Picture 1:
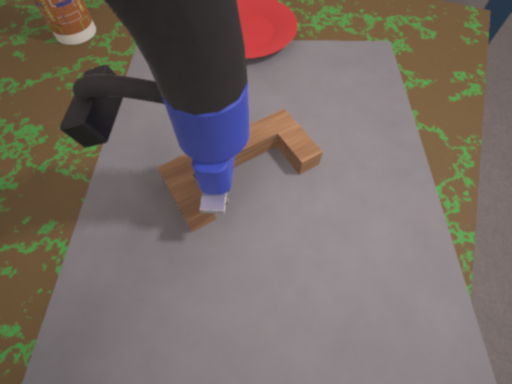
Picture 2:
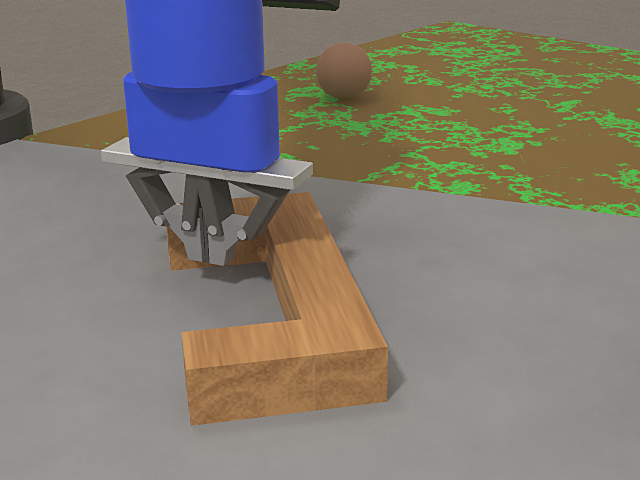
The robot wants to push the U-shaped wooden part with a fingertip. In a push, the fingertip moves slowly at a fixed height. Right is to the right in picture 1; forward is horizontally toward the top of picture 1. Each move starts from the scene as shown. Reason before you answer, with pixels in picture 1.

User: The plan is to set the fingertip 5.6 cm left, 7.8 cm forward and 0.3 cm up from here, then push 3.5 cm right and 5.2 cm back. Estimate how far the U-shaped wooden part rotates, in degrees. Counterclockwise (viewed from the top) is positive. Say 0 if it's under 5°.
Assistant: Center of mass: (237, 159)
Path: (179, 130) to (205, 167)
Looking along the push, its line passes 3.6 cm right of the center of mass.
Pushing on the right turns it counterclockwise.
Answer: 20

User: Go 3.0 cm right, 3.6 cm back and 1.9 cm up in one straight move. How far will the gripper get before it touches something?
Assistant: Path of the gripper's tip: (224, 190) to (251, 212)
Height above the table: 1.5 cm to 3.4 cm
Nothing is in the way.
Answer: All the way

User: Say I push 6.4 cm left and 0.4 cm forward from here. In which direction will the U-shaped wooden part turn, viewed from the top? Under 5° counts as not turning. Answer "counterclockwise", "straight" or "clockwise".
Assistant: Center of mass: (237, 159)
Path: (224, 190) to (163, 186)
Looking along the push, its line passes 4.2 cm left of the center of mass.
Pushing on the left turns it clockwise.
Answer: clockwise

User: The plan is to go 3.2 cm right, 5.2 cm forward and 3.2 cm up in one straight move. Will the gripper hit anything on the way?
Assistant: Path of the gripper's tip: (224, 190) to (254, 130)
Height above the table: 1.5 cm to 4.7 cm
Nothing is in the way.
Answer: No.

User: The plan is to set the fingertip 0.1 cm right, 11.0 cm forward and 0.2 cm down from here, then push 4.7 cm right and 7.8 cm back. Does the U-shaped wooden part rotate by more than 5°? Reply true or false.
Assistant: Center of mass: (237, 159)
Path: (229, 113) to (269, 165)
Looking along the push, its line passes 2.5 cm left of the center of mass.
Pushing on the left turns it clockwise.
Answer: true
